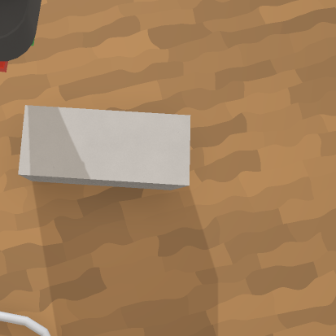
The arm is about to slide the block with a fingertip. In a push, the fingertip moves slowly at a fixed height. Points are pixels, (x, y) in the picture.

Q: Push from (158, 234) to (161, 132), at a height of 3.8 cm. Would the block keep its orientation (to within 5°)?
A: No
